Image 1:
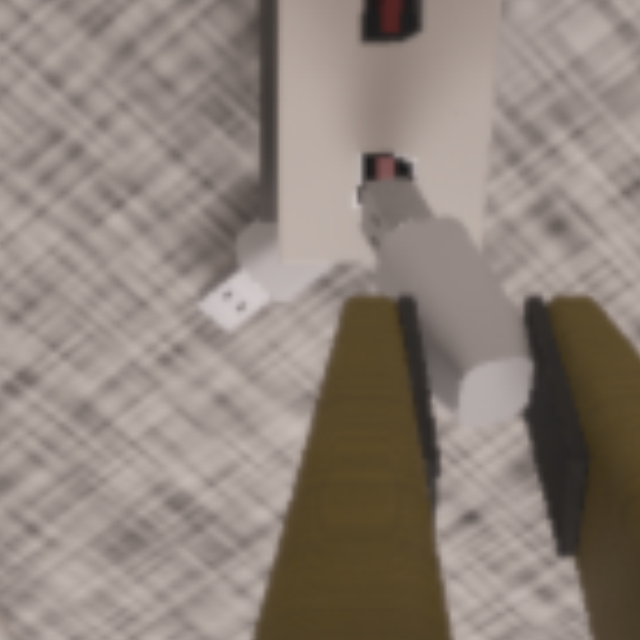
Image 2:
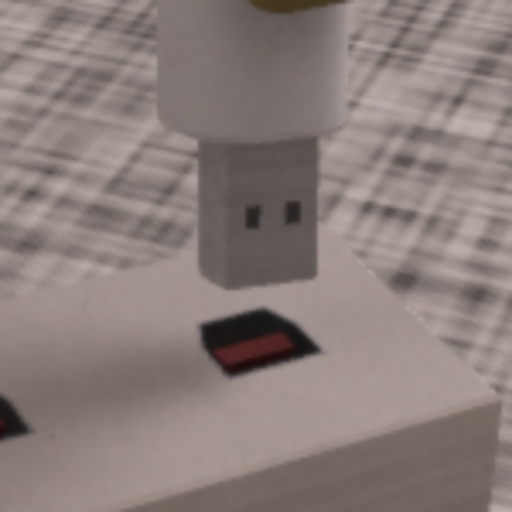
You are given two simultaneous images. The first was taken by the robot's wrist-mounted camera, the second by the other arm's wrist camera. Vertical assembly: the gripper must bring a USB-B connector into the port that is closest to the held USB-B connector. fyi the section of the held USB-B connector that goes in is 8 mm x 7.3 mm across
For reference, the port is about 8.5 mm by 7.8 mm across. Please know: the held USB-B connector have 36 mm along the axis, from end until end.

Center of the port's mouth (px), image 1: (386,179)
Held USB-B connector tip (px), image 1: (386,200)
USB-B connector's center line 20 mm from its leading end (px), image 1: (442,297)
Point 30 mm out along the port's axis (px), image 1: (405,308)
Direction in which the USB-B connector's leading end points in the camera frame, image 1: [-0.28, -0.54, 0.80]
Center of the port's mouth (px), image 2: (254,340)
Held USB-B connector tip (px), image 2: (250,275)
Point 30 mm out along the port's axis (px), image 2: (268,6)
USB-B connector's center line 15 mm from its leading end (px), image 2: (252,88)
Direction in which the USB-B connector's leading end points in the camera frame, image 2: [-0.01, 0.96, 0.29]
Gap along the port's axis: 0.7 cm
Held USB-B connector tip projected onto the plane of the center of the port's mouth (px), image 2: (247,346)
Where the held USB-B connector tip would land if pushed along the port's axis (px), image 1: (382,174)

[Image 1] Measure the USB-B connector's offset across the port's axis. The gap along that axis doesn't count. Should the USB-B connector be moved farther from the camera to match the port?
Yes

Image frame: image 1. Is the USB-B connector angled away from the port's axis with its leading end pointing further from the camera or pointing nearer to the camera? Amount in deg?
10° nearer

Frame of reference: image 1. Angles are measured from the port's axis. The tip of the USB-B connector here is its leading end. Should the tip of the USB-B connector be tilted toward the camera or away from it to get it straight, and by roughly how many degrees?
Away from the camera, 10°

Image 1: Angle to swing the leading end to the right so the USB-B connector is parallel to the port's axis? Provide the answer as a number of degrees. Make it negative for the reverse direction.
15

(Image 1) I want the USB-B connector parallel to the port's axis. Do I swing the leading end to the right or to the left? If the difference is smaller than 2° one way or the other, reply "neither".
Right

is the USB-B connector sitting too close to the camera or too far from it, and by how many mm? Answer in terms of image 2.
too close to the camera, 1 mm

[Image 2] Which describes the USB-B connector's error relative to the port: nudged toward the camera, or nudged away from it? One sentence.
It's nudged toward the camera.
